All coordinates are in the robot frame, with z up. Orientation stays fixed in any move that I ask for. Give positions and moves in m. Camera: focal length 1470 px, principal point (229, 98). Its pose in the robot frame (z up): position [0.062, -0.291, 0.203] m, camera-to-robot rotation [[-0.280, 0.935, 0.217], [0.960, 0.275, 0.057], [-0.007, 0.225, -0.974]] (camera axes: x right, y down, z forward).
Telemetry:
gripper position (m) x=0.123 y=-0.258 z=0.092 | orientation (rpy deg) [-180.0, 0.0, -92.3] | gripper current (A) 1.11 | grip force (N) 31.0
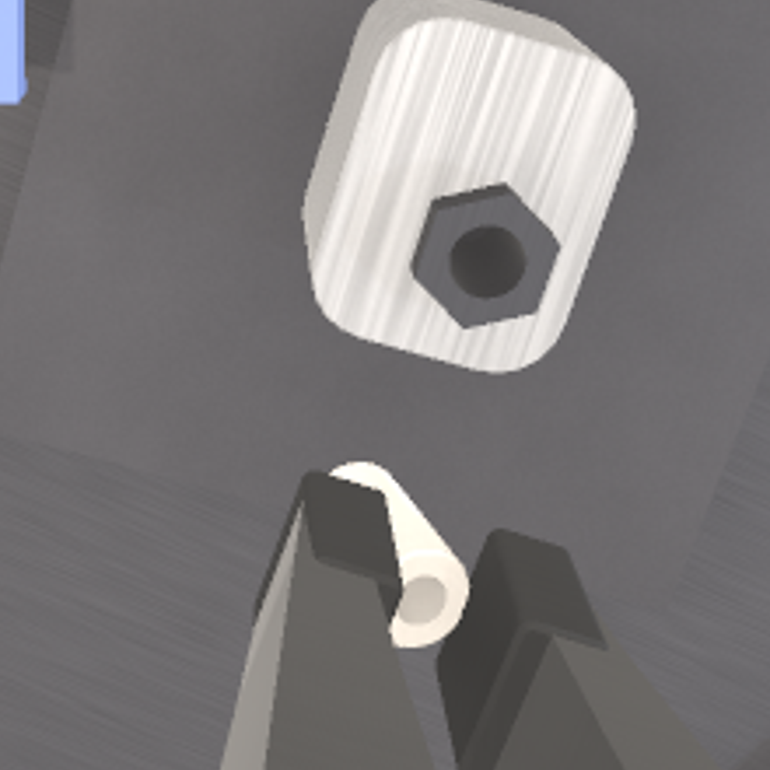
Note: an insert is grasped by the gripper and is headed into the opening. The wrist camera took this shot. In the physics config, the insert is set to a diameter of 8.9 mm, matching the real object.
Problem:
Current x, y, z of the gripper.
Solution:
x=0.123 y=-0.258 z=0.092

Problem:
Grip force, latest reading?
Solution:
31.0 N

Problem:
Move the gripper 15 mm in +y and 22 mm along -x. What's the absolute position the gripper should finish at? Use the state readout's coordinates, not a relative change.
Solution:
x=0.101 y=-0.243 z=0.092

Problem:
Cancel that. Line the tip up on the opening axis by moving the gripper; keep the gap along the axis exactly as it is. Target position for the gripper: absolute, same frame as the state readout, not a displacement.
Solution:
x=0.109 y=-0.242 z=0.092
